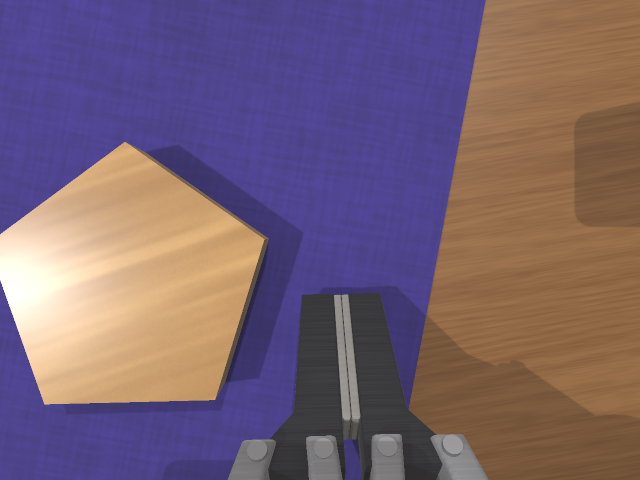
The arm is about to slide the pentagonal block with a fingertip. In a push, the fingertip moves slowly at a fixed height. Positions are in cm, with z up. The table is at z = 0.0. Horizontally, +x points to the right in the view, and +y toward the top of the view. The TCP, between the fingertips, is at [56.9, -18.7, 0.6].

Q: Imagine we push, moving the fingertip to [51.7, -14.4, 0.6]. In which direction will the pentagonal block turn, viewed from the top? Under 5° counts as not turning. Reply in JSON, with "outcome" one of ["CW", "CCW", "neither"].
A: {"outcome": "CCW"}
